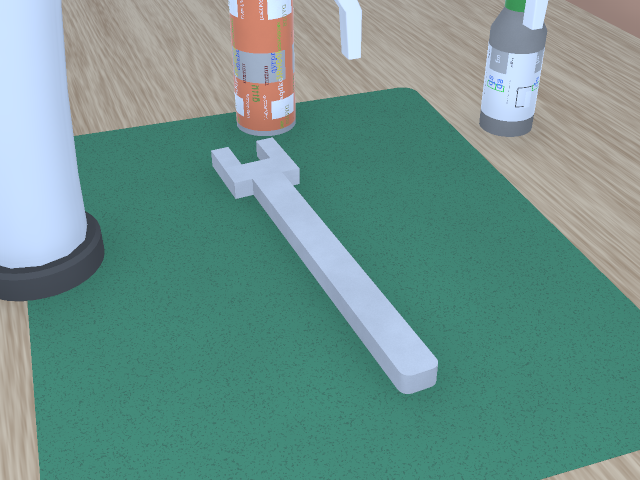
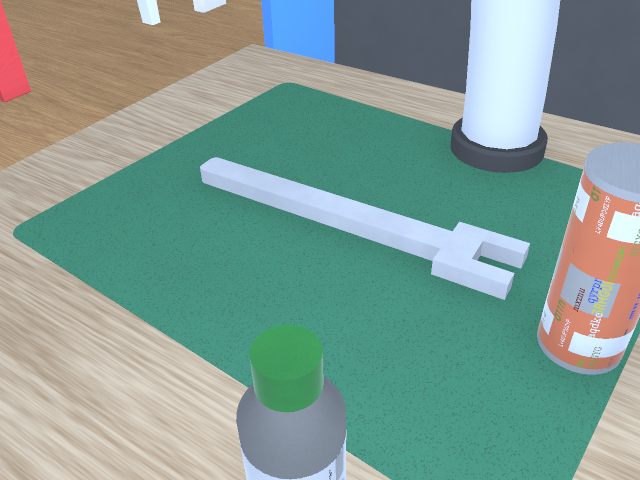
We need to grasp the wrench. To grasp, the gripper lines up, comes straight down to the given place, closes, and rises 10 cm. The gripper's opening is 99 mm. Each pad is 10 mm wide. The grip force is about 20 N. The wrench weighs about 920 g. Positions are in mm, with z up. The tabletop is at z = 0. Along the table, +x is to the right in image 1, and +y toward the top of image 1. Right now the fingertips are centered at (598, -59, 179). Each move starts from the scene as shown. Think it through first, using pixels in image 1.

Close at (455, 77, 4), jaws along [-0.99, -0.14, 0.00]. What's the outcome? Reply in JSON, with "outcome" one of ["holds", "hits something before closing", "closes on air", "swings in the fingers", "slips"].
Open fingertips: (154, 196) and (282, 186)
Their height above the table: 4 mm
Way in: a finger hits the wrench at (283, 179).
Answer: {"outcome": "hits something before closing"}

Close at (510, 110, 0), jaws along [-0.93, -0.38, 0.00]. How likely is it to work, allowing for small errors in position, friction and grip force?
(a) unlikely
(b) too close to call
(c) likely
Open fingertips: (233, 185) and (347, 162)
Their height above the table: 0 mm
Way in: a finger hits the wrench at (228, 174).
Answer: a
